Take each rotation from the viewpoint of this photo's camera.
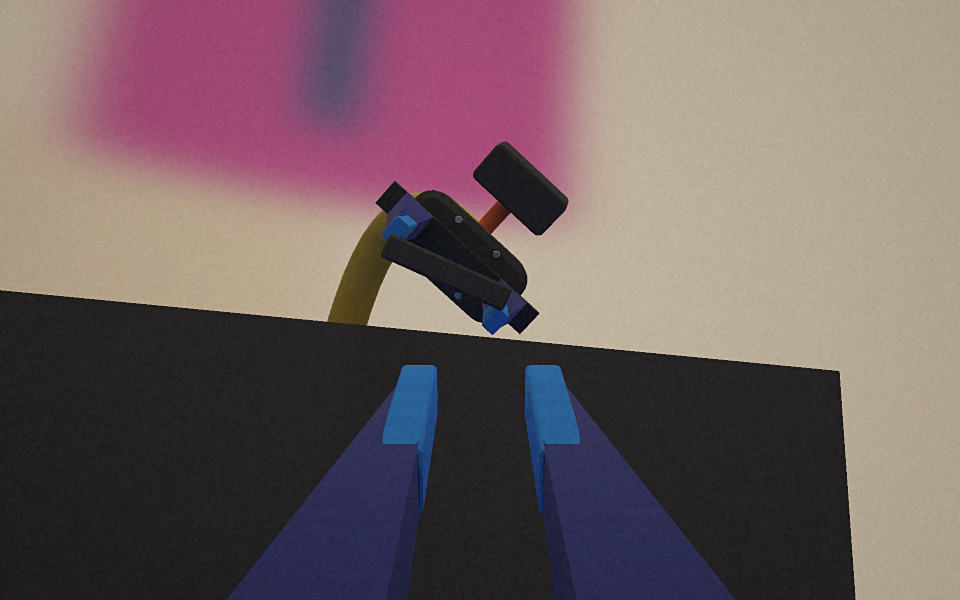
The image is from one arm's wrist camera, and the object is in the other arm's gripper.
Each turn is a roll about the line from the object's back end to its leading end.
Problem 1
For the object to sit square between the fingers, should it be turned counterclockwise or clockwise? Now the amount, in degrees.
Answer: Clockwise, 18 degrees
